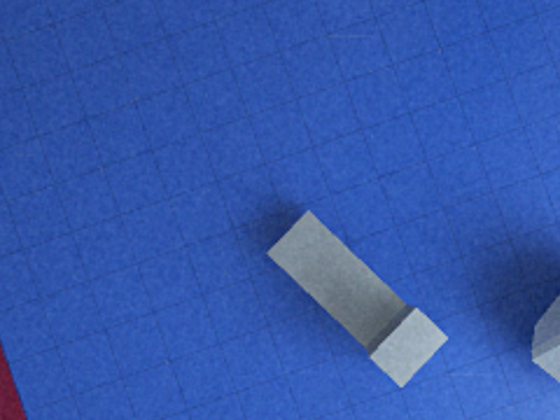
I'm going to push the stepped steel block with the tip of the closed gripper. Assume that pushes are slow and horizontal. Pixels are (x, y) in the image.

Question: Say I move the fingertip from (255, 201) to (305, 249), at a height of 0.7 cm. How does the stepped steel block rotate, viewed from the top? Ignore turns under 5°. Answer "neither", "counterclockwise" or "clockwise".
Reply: neither
